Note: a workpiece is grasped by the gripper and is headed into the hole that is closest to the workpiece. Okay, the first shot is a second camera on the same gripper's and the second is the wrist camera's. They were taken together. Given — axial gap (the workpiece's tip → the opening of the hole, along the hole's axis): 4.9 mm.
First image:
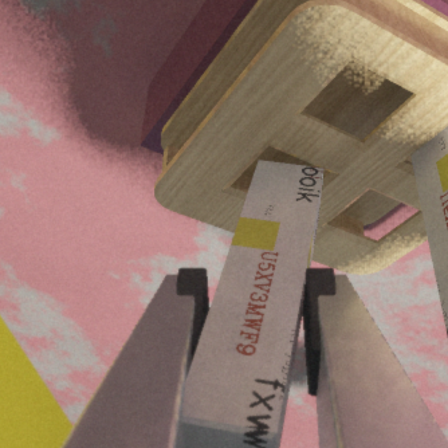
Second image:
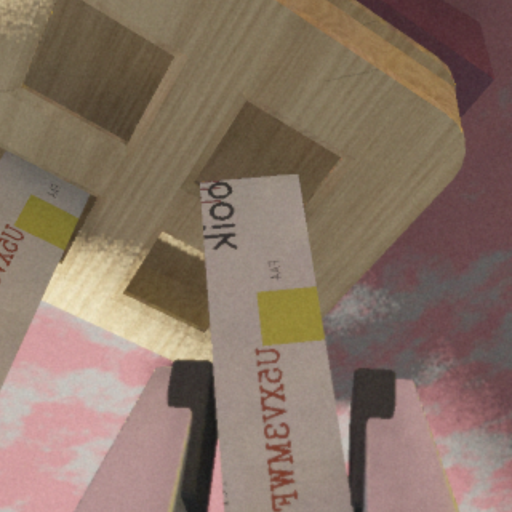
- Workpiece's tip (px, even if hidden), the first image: x=289, y=188
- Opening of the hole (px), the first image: x=279, y=182
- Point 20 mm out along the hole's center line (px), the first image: x=281, y=246
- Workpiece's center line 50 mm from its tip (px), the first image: x=252, y=341
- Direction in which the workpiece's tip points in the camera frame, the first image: [0.18, -0.57, 0.80]
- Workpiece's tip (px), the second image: x=250, y=207
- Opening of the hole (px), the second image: x=266, y=174
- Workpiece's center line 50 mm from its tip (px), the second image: x=282, y=480
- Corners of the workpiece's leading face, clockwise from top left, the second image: x=204, y=181, x=293, y=174, x=292, y=230, x=211, y=237
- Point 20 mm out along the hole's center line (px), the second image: x=254, y=244
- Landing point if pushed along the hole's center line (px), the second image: x=253, y=191
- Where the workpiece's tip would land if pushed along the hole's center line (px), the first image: x=289, y=174

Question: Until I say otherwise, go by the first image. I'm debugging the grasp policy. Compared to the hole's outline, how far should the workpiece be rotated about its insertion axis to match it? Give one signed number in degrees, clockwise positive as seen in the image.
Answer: 32°

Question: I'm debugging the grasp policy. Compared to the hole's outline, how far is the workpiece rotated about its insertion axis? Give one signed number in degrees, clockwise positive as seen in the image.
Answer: -32°

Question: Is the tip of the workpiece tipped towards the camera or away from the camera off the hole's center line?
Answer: Away

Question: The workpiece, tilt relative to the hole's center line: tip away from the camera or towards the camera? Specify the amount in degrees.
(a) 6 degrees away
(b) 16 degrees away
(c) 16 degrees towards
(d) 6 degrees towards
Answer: b

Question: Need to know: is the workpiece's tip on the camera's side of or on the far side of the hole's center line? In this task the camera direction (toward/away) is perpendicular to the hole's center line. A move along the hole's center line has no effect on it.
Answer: Camera's side

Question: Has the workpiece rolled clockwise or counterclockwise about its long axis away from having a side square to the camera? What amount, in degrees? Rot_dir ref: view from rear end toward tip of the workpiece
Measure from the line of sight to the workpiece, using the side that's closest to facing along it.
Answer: Counterclockwise, 8 degrees

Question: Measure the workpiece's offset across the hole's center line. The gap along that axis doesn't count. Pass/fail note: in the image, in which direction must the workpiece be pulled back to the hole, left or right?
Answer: Left

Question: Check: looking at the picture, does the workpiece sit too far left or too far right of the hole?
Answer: Too far right

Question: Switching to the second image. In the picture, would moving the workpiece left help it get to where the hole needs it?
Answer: No
